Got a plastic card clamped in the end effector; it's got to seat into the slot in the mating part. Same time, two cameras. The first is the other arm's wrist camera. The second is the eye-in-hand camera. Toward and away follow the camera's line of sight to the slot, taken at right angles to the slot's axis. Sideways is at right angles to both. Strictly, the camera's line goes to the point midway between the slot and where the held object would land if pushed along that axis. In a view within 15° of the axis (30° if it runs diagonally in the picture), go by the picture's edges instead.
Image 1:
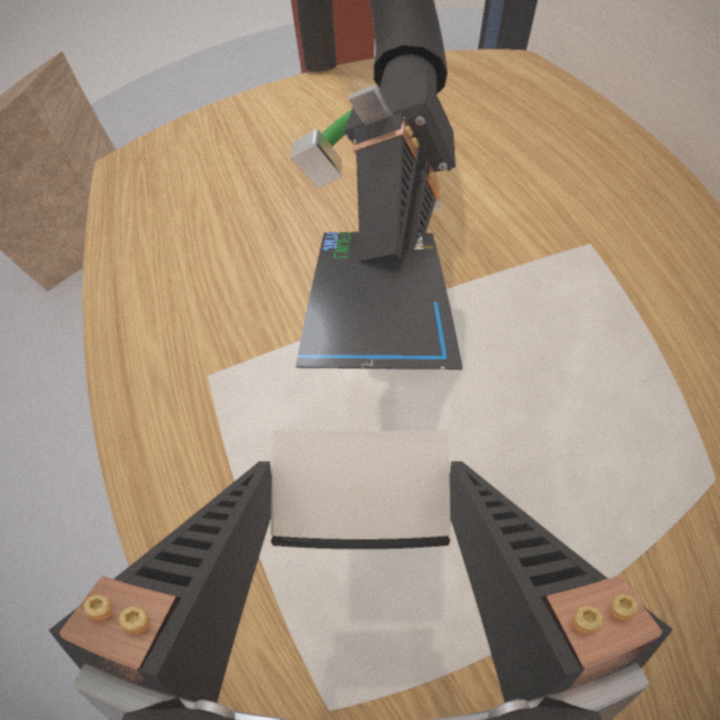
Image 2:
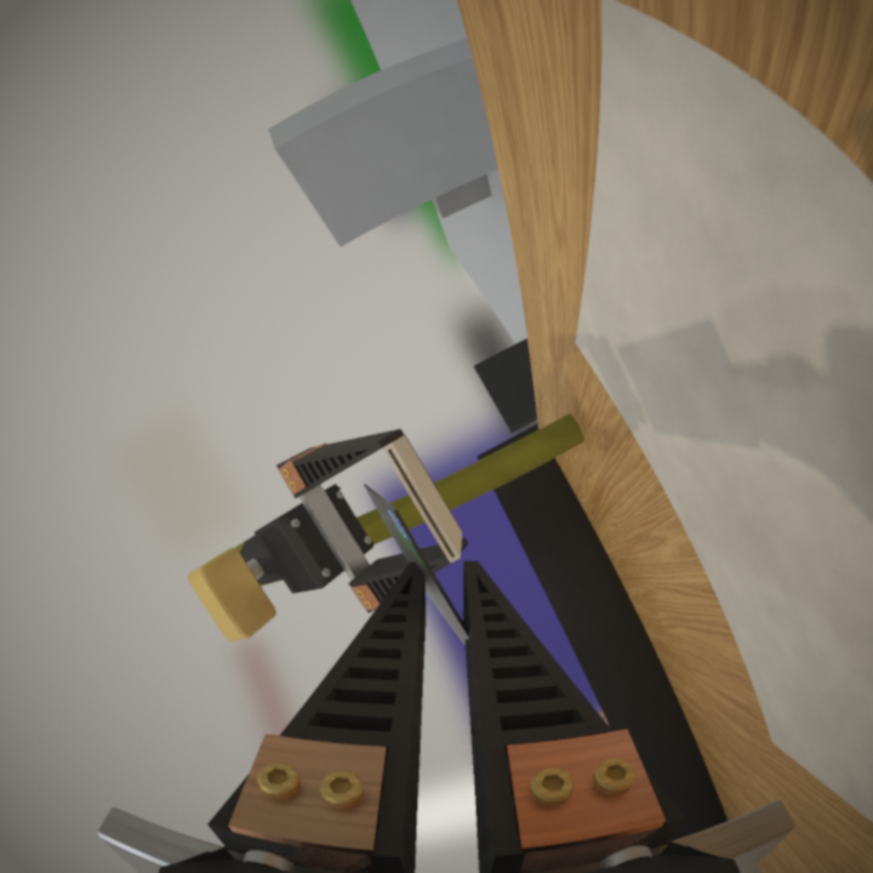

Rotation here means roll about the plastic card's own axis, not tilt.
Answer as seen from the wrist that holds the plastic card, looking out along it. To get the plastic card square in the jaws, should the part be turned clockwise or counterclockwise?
clockwise
